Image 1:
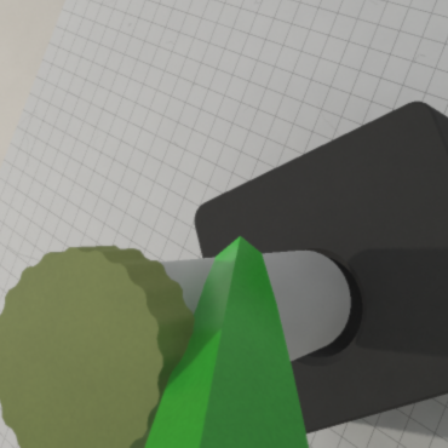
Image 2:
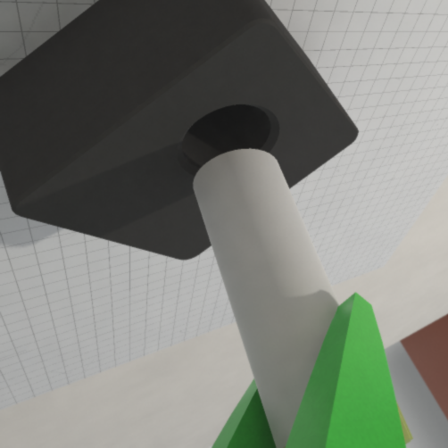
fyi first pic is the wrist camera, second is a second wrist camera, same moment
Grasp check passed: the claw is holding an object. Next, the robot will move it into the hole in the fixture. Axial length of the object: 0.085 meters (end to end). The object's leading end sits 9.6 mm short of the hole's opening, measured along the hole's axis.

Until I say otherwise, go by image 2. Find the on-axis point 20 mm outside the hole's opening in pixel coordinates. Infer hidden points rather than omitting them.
(259, 194)

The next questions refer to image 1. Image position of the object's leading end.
(306, 299)

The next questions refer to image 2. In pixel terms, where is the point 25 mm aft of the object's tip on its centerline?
(263, 245)

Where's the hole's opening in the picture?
(231, 143)

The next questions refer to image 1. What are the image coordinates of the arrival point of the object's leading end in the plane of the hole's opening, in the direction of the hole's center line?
(323, 297)

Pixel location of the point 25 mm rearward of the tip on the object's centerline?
(262, 310)

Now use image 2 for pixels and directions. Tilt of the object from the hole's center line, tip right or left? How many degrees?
6 degrees right

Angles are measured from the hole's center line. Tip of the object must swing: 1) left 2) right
1

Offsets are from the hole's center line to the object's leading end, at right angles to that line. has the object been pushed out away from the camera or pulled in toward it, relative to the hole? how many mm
pushed out away from the camera, 2.2 mm

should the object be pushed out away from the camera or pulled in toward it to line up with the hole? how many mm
pulled in toward the camera, 2.2 mm

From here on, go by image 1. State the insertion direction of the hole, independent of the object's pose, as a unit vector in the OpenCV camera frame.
[0.50, 0.18, 0.85]

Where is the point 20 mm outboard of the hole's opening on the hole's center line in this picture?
(275, 310)

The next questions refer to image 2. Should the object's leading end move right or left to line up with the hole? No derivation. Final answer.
right

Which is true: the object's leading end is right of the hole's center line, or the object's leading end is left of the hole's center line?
left

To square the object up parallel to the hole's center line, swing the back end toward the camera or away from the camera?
away

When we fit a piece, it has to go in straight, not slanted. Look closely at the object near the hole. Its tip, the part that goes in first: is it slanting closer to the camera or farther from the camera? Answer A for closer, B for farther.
B

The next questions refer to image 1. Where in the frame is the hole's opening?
(314, 306)

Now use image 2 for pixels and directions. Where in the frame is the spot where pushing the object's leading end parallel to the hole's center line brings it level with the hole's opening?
(223, 151)

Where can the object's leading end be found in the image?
(236, 175)

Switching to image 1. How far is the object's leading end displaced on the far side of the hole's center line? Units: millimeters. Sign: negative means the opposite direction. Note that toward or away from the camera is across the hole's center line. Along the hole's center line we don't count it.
-3.2

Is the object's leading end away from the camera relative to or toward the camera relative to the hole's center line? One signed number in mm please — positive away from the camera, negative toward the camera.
-3.2
